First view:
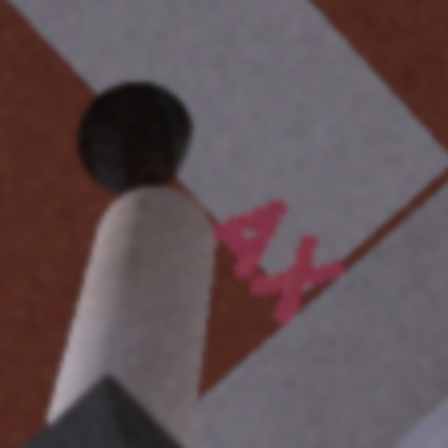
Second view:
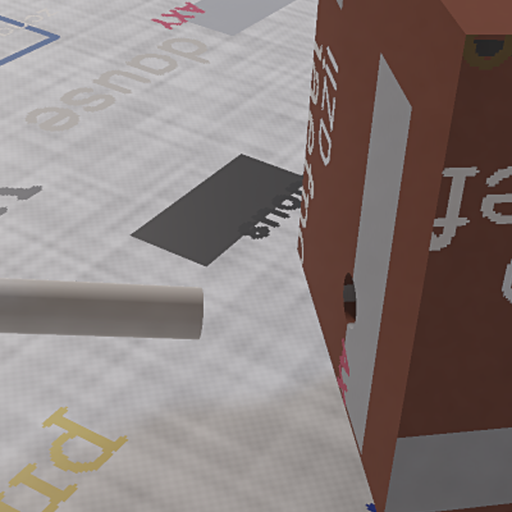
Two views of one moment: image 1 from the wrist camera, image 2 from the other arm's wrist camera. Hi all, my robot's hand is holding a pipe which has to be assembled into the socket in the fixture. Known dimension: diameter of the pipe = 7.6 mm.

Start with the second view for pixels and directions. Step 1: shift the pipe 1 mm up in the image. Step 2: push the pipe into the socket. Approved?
Not yet. Tilt the pipe's back end 6° down in the image and 3° farther from the camera, pivoting on its leading end. Then make that move, and slide it straight in.
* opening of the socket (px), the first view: (136, 139)
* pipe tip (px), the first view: (156, 245)
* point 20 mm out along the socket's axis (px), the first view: (147, 225)
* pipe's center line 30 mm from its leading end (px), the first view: (129, 380)
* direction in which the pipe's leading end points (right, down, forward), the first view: [0.10, -0.36, 0.93]
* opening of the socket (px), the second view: (349, 300)
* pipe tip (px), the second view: (199, 313)
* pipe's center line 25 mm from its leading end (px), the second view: (18, 306)
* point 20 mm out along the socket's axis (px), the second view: (215, 308)
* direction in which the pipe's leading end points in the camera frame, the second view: [0.96, 0.06, 0.28]
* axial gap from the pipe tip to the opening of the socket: 22 mm
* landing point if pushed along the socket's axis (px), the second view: (349, 304)
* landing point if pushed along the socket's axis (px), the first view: (142, 147)
